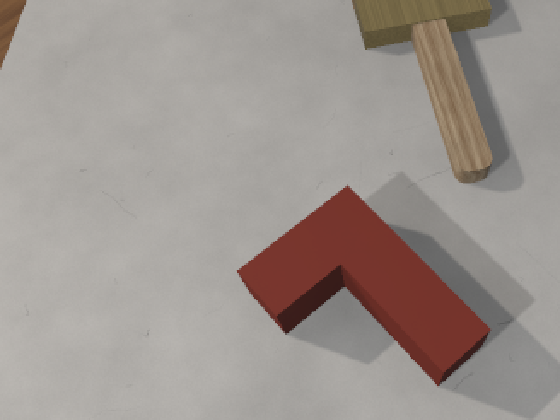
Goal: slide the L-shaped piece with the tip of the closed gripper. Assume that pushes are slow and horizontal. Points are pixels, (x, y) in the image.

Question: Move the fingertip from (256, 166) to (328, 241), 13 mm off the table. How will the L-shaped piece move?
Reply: It slides along with almost no turn.
